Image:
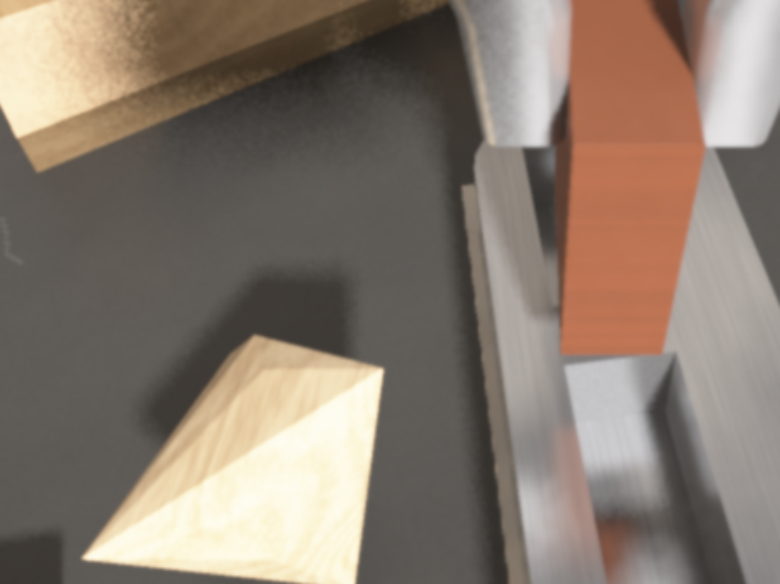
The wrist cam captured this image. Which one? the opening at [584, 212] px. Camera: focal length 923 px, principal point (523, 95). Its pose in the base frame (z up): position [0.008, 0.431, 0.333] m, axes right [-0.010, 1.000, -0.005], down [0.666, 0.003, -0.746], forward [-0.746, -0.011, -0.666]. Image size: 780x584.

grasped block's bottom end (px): (603, 255)
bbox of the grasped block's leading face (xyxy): [554, 171, 662, 355]
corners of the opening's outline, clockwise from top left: (521, 143), (611, 134), (658, 293), (552, 305)
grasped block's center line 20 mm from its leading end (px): (614, 151)
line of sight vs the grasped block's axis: 36 degrees
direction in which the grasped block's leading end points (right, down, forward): [0.00, 0.72, 0.70]
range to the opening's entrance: 13.9 cm
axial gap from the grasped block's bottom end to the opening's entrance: 9.1 mm
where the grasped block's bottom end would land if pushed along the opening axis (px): (600, 297)
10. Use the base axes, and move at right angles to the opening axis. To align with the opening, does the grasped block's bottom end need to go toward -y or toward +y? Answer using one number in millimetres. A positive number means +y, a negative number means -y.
-1.5
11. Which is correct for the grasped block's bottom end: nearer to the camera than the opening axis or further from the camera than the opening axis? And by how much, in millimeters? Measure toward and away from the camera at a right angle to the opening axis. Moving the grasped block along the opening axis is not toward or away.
nearer, 15.0 mm
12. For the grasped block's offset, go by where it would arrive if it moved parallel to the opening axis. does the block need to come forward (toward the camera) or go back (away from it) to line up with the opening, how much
back, 15.0 mm
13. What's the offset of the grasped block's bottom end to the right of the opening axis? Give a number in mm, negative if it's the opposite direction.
3.1
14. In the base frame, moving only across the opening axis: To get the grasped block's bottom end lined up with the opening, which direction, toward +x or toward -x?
-x
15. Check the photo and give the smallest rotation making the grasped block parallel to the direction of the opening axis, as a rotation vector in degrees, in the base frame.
[1, -3, 0]
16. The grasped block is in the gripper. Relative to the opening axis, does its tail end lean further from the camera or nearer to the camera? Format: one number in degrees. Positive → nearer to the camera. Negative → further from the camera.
2
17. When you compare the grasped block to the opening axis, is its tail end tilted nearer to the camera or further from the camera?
nearer
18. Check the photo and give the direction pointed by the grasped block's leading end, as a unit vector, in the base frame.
[-0.04, -0.01, -1.00]
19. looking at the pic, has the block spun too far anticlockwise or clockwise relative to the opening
clockwise
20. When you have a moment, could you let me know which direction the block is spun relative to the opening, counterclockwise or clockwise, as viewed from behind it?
Clockwise
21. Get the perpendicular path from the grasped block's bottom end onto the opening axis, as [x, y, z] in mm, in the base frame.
[-15.2, -1.5, 0.0]
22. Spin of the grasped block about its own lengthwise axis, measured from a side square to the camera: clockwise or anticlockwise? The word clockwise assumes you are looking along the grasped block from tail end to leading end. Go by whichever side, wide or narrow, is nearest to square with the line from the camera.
anticlockwise
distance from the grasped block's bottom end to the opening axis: 15.3 mm
